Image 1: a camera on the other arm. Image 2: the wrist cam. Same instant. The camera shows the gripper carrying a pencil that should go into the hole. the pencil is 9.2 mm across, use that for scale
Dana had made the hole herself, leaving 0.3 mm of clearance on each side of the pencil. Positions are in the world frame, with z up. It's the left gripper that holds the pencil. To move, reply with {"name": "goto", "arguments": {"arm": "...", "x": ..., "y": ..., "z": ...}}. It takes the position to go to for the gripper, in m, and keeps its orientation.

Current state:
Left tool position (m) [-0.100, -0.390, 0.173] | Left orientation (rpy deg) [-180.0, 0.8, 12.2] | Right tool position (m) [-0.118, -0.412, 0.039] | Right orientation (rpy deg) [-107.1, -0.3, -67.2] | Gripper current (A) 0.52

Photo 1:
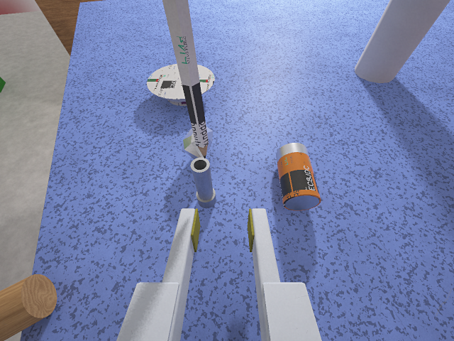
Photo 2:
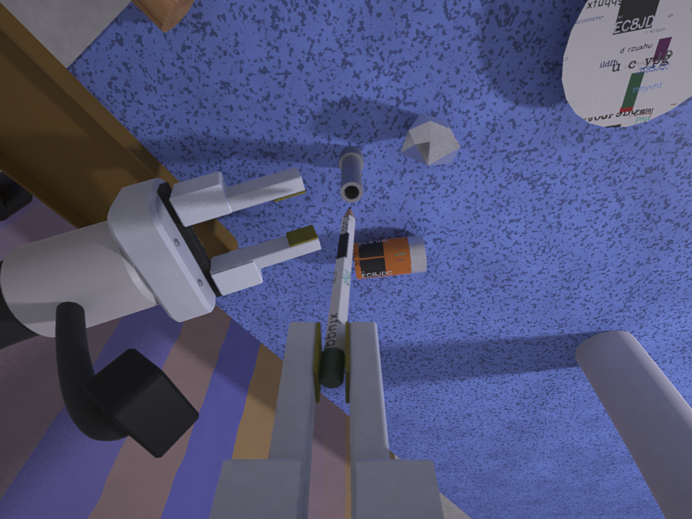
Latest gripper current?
0.52 A
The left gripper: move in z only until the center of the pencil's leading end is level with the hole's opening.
{"name": "goto", "arguments": {"arm": "left", "x": -0.100, "y": -0.390, "z": 0.163}}
